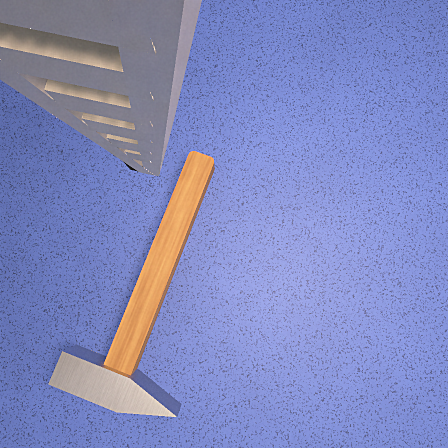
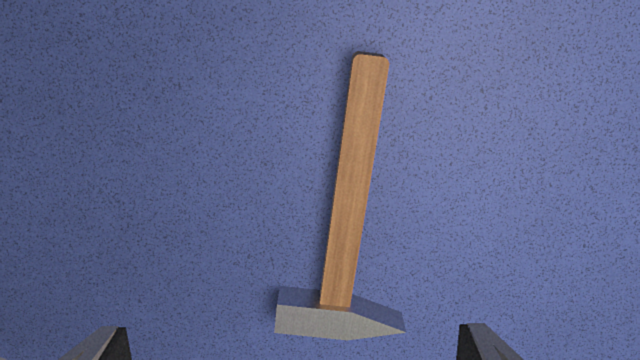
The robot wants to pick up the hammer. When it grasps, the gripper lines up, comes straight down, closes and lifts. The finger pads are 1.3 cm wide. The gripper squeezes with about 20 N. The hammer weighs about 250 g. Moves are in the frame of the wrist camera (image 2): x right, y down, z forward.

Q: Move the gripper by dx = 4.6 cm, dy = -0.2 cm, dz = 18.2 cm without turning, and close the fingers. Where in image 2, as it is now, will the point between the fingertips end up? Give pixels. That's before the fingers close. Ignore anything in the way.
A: (382, 245)

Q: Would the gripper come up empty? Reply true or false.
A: false

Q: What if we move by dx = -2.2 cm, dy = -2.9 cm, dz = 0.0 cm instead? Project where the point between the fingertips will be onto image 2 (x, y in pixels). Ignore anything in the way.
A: (206, 232)
